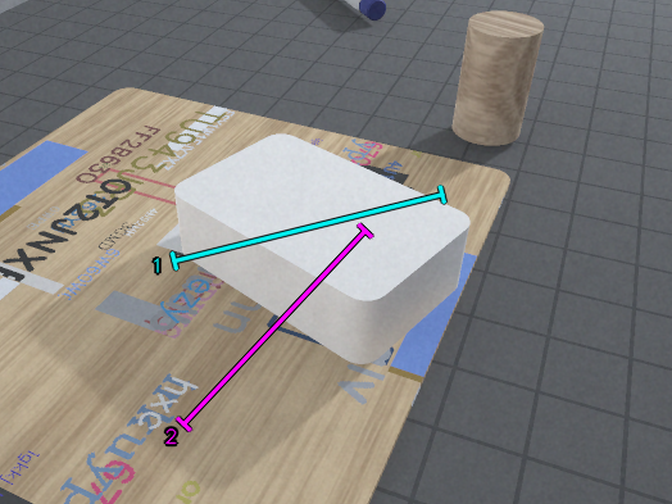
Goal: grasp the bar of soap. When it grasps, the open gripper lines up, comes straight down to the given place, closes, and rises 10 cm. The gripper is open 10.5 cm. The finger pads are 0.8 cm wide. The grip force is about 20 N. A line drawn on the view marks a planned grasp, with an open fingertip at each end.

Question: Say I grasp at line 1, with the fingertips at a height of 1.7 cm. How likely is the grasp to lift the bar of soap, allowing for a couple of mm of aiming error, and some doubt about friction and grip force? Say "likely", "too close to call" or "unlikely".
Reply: likely
